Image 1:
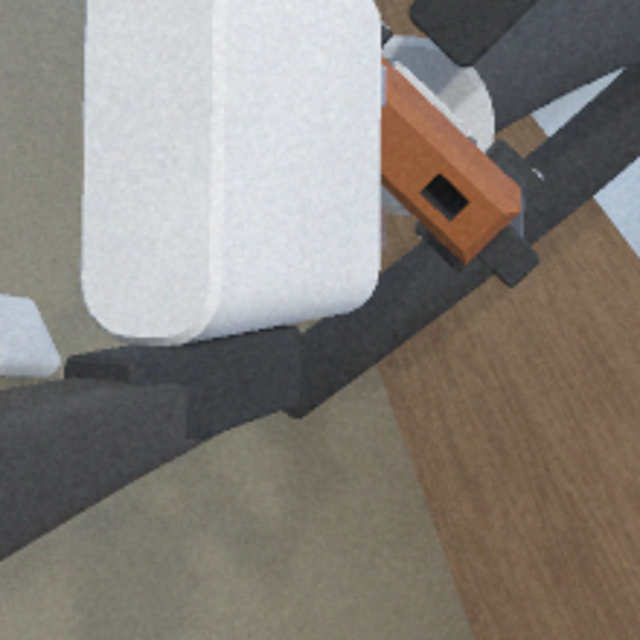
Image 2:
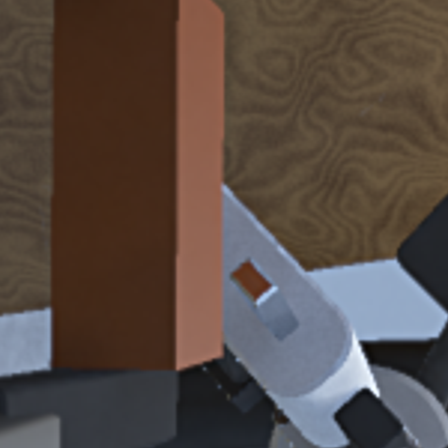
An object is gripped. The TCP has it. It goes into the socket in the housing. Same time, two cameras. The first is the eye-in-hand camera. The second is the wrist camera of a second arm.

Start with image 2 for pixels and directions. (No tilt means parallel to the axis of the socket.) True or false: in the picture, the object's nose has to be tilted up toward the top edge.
False
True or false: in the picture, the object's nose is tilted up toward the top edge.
True
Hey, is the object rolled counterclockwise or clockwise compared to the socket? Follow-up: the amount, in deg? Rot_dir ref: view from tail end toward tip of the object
Clockwise, 44°
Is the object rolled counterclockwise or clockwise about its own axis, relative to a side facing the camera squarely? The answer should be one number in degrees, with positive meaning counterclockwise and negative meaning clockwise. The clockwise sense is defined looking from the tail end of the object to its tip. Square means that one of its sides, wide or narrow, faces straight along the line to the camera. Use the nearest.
-7
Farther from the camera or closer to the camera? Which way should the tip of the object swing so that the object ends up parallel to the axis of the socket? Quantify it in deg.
Closer, 5°
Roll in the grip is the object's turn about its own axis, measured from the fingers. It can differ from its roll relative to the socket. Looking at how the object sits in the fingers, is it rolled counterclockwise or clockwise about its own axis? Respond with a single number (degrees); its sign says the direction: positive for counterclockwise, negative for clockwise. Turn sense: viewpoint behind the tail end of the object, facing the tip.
0
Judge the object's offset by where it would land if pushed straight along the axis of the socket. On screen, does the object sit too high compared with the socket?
No
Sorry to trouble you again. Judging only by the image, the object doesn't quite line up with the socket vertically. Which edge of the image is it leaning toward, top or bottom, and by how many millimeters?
Bottom, 2.7 mm
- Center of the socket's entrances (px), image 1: (398, 153)
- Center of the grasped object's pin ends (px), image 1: (374, 157)
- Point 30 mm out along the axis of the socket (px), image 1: (375, 188)
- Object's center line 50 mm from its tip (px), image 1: (213, 127)
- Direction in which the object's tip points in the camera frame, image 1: [0.37, 0.04, 0.93]
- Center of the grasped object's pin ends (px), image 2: (203, 226)
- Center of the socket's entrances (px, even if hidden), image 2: (171, 197)
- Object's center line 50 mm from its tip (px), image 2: (271, 327)
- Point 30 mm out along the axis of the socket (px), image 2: (227, 212)
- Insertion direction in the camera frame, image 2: [-0.19, -0.02, -0.98]
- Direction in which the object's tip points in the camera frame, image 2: [-0.18, -0.35, -0.92]
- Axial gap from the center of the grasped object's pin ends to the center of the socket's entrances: 15.5 mm
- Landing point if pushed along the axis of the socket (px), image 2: (171, 219)
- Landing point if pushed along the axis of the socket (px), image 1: (386, 142)
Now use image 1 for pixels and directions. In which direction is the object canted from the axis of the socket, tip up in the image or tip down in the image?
Down
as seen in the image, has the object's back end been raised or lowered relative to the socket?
it's been raised.
